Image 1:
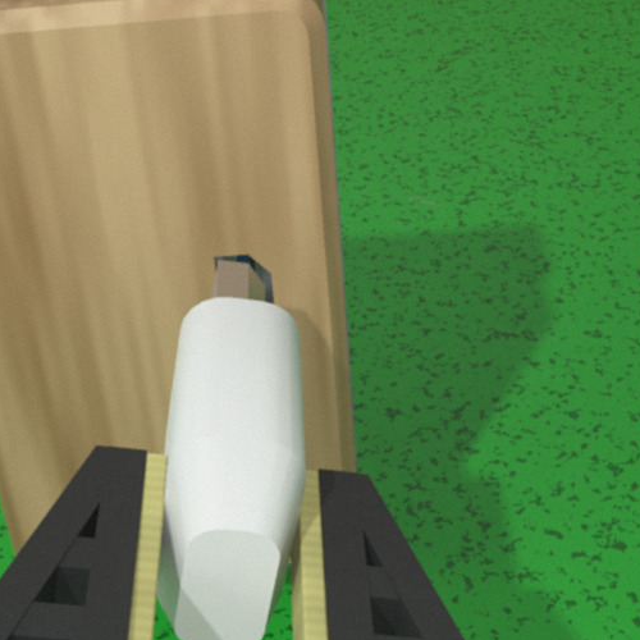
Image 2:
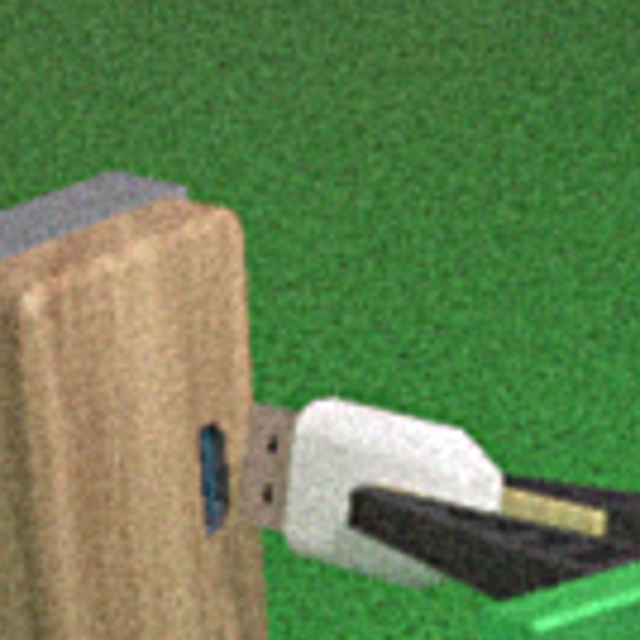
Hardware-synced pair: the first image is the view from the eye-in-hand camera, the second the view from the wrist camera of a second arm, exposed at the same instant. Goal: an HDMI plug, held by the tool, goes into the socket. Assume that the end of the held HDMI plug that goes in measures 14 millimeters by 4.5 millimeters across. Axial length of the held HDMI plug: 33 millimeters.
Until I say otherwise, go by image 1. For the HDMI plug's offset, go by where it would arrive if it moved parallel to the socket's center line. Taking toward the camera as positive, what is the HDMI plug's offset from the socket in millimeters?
4.4 mm
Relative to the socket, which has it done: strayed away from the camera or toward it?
toward
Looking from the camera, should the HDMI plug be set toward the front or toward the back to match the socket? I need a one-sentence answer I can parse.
It should be set toward the back.
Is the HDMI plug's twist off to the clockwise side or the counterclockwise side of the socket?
clockwise
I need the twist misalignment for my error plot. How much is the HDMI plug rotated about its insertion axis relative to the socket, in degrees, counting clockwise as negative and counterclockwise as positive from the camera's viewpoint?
-13.6°
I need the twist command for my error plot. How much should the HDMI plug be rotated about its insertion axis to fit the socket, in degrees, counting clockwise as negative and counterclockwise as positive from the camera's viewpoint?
13.6°
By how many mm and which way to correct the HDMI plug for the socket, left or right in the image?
1.5 mm right
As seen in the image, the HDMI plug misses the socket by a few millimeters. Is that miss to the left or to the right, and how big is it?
To the left, 1.5 mm
